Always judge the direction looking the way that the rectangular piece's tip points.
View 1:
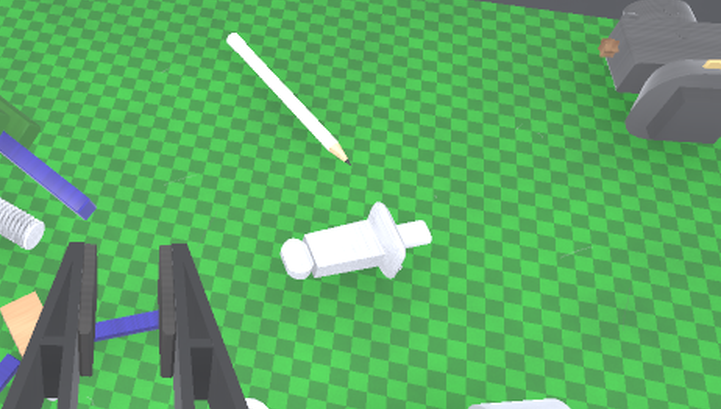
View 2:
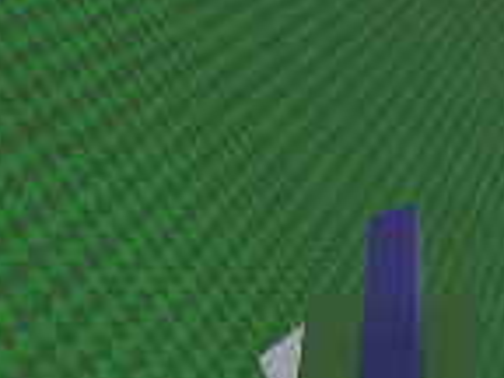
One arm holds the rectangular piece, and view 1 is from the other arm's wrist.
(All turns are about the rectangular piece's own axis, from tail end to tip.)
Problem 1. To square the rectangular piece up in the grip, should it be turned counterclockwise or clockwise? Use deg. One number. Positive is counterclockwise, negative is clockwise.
-15
